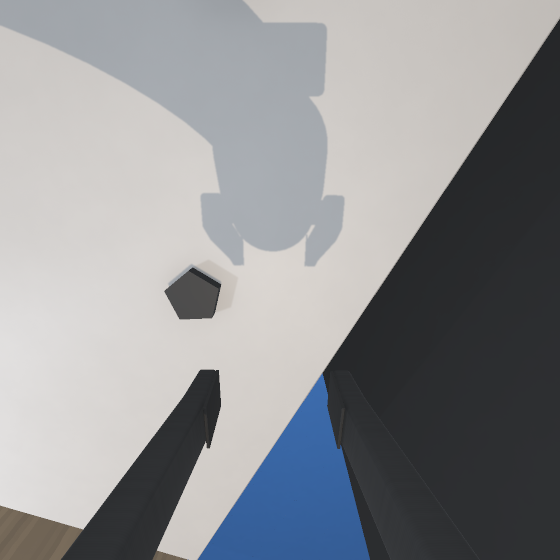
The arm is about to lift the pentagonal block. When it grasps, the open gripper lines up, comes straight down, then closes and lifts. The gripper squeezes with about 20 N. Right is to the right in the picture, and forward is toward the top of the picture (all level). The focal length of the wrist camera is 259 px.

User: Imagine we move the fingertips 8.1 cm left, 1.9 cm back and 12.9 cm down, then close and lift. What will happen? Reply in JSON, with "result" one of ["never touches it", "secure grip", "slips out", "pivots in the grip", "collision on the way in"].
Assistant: {"result": "secure grip"}

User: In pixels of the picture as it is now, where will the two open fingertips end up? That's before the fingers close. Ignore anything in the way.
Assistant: (165, 311) and (220, 312)

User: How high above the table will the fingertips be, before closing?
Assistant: 0.7 cm
